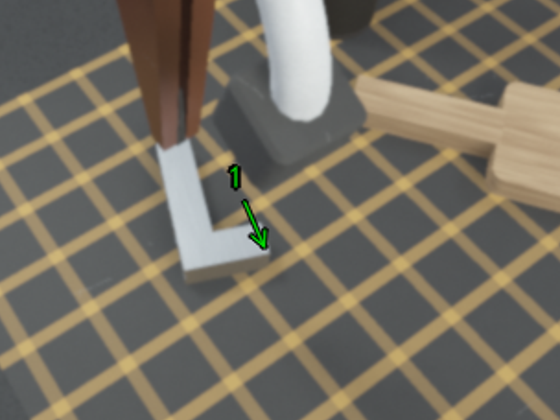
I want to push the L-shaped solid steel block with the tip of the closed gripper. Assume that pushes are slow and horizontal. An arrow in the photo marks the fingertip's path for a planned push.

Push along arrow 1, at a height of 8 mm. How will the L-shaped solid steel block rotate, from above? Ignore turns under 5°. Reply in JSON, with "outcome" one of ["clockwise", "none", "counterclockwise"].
{"outcome": "clockwise"}
